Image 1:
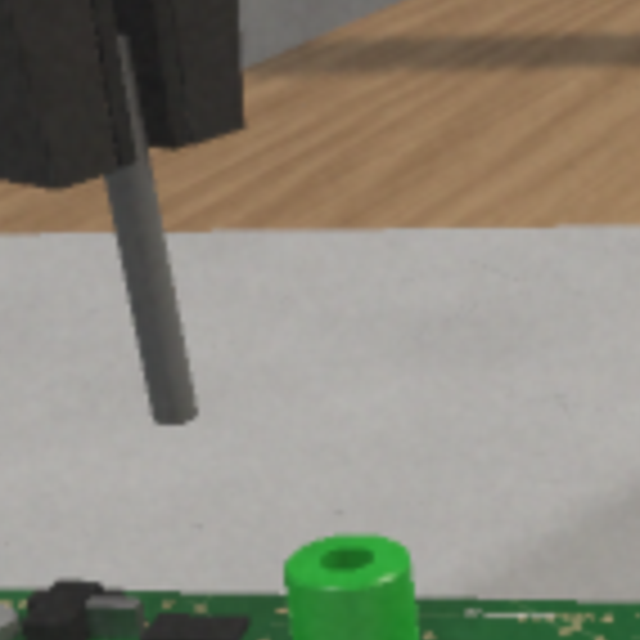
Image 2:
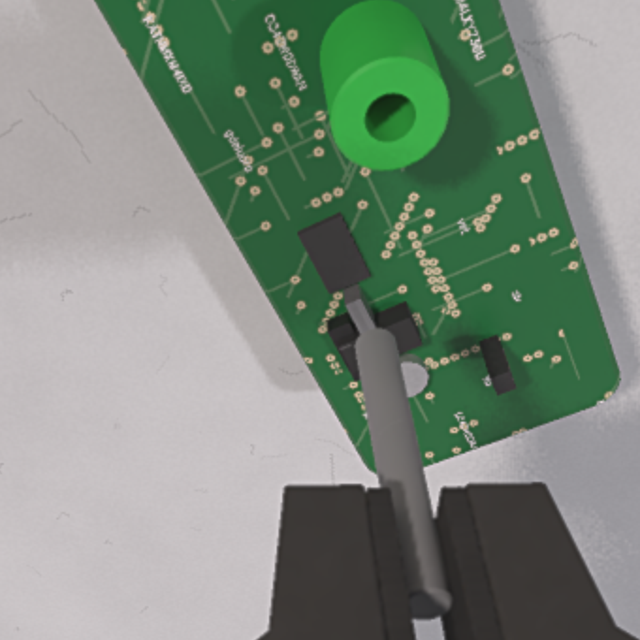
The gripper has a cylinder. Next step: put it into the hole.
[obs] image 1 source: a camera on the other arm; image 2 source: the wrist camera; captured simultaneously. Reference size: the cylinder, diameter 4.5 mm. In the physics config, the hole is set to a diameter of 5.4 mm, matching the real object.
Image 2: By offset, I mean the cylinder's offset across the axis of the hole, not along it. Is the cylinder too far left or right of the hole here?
left
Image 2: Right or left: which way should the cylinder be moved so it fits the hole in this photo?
right
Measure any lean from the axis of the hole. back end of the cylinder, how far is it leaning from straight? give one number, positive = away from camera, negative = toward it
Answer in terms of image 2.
+2°
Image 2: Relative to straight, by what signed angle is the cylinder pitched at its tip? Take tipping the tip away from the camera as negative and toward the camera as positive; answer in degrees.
+2°
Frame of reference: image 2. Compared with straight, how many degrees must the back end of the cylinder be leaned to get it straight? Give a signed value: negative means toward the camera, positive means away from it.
-2°
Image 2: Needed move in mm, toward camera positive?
20.6 mm
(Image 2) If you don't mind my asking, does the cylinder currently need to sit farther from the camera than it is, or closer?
closer
